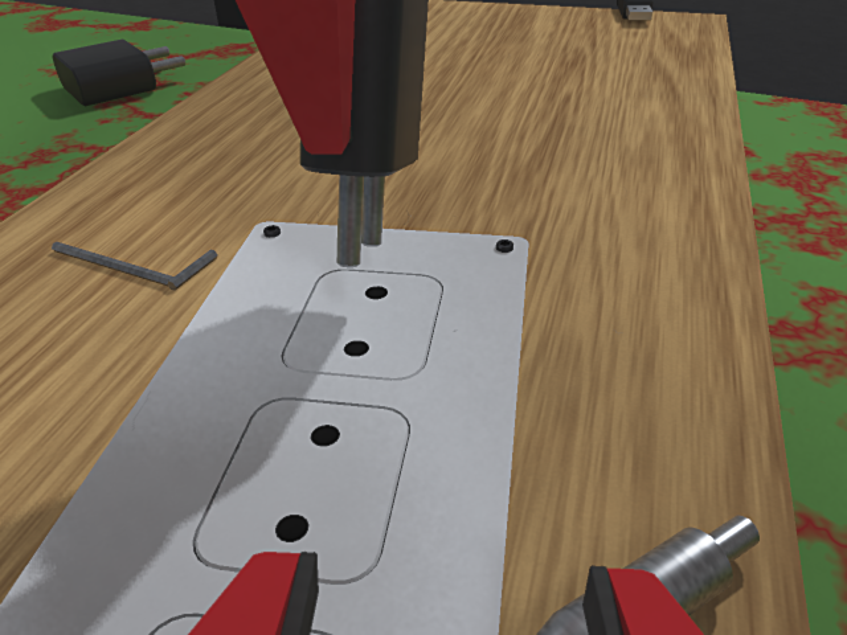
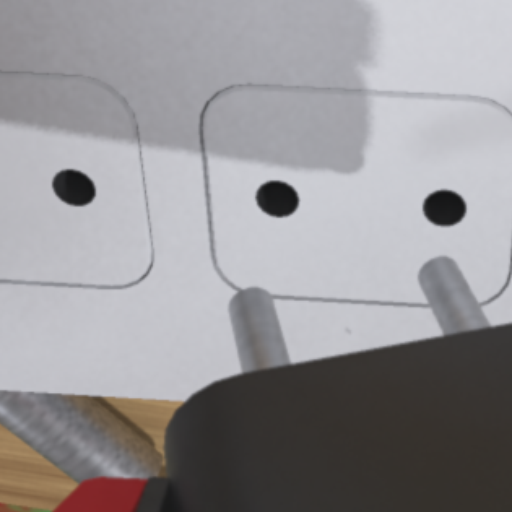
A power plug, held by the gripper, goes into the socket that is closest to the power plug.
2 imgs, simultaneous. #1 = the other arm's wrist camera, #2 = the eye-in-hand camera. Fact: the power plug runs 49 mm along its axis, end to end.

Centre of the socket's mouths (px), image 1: (366, 319)
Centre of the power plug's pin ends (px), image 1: (360, 254)
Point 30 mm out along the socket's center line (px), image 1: (355, 188)
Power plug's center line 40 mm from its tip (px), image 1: (370, 33)
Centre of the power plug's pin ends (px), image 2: (345, 285)
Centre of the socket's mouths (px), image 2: (360, 203)
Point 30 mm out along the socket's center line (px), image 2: (324, 387)
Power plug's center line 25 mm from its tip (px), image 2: (420, 480)
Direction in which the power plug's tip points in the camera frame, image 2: [-0.30, -0.51, 0.80]
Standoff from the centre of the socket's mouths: 16 mm
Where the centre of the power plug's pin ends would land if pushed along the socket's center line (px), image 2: (362, 202)
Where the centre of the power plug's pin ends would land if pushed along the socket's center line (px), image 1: (366, 318)

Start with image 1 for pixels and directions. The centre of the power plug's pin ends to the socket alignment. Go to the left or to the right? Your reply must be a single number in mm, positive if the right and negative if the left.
0

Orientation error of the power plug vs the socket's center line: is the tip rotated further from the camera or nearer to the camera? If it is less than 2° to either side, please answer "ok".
Nearer

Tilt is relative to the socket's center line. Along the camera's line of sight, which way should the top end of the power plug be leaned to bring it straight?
Toward the camera

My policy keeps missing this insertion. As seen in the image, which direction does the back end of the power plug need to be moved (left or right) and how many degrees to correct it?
Left, 7 degrees

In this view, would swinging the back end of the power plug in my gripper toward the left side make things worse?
No

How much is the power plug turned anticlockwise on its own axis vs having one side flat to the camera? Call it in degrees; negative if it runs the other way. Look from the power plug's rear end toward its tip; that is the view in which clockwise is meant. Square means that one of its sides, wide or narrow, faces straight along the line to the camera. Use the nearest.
-13

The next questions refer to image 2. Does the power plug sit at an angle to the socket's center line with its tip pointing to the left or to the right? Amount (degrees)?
Left, 21°

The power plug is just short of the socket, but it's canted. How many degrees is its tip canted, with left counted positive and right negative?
+21°
